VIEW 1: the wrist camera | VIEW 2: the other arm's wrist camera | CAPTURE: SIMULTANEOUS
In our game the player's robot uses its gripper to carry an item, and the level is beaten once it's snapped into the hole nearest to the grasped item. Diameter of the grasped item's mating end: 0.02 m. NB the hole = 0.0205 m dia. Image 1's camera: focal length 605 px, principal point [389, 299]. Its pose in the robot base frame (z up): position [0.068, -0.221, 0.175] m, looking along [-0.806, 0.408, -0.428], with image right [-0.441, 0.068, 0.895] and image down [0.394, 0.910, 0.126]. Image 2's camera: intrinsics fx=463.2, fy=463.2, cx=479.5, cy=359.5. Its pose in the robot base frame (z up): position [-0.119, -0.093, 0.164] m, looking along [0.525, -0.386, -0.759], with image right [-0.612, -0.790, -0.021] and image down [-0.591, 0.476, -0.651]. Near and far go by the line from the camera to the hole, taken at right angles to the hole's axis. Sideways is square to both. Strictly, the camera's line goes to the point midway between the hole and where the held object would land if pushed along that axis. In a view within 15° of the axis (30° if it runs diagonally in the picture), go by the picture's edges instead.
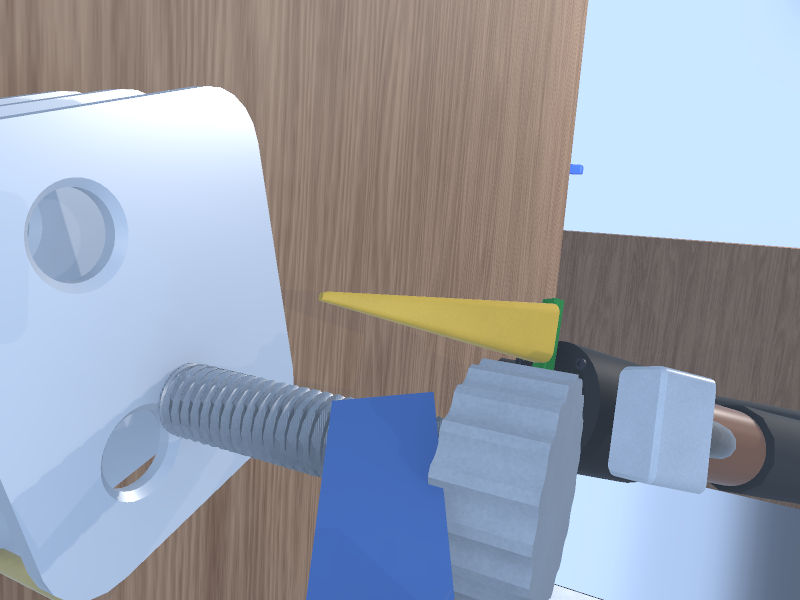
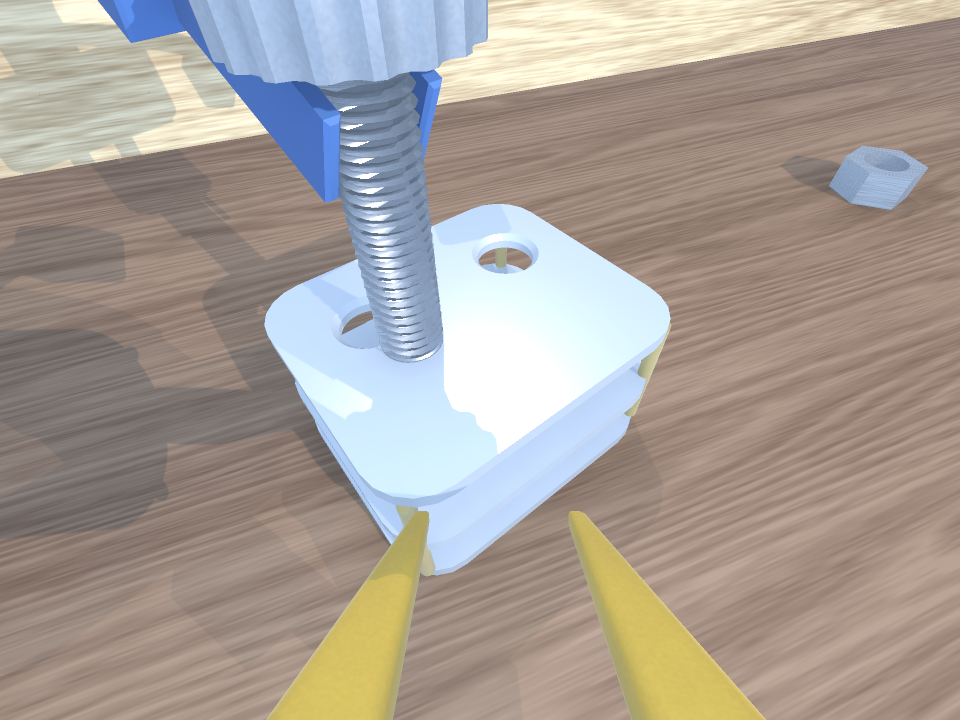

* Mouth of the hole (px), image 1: [143, 452]
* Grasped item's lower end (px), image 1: [184, 398]
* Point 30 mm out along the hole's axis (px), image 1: [238, 482]
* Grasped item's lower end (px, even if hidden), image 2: [412, 340]
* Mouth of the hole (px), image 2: [369, 320]
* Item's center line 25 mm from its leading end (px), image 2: [400, 275]
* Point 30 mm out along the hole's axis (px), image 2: [347, 241]
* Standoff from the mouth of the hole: 0 mm
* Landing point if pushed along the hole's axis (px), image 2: [412, 340]
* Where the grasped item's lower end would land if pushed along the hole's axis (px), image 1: [184, 398]
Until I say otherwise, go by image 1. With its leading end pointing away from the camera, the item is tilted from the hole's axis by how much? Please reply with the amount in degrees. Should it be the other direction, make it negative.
0
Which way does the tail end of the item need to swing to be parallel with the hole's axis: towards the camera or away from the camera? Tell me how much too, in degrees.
0°
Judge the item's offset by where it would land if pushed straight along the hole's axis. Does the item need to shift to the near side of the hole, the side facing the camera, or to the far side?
near
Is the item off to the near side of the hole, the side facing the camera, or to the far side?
far
